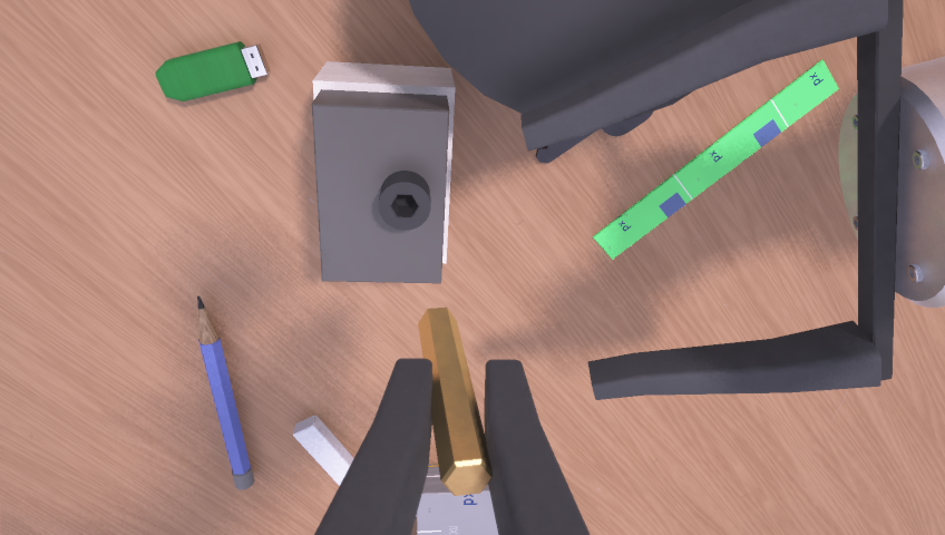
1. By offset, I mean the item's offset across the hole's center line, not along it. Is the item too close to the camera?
Yes.

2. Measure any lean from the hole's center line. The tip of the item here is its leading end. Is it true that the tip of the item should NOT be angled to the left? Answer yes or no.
yes

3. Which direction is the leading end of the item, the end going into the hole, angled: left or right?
left

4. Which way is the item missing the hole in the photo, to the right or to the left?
It's missing it to the right.
